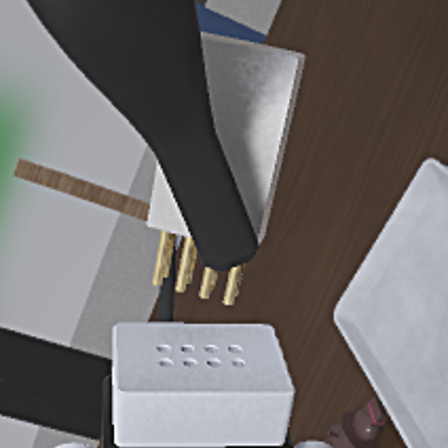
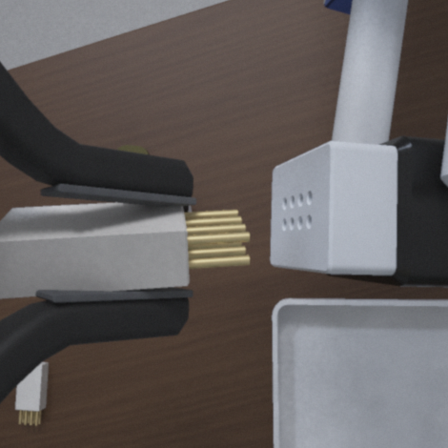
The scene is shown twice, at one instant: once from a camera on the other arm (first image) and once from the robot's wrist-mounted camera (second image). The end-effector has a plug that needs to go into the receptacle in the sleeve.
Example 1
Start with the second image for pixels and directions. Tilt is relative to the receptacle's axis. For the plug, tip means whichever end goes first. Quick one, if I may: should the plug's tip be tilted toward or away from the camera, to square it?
Away
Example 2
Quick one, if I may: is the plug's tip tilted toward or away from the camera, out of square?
Toward
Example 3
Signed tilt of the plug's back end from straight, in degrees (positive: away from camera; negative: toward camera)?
+6°
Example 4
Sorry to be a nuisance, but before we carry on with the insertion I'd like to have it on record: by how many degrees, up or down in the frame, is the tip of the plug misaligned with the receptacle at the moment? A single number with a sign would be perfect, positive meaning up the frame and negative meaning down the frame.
+6°
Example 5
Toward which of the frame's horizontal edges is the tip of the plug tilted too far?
Toward the top edge
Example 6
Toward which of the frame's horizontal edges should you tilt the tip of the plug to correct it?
Toward the bottom edge
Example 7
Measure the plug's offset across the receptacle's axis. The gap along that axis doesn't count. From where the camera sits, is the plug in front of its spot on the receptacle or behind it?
in front
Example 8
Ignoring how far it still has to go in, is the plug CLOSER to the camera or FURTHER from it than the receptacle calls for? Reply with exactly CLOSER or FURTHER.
CLOSER
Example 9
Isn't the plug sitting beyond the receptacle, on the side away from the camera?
No
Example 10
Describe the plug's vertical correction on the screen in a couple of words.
Move it up
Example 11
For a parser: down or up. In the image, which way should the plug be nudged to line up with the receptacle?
up
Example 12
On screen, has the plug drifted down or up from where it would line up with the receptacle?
Down
